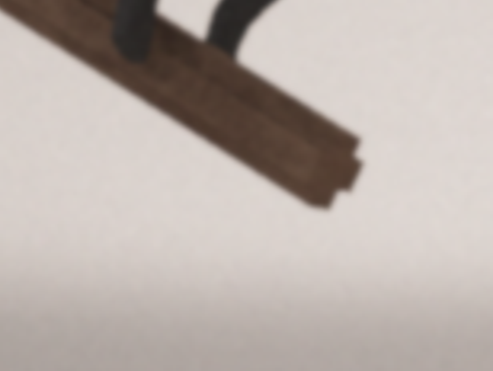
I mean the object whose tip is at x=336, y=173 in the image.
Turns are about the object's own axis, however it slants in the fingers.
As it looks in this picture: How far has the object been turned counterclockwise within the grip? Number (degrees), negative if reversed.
16
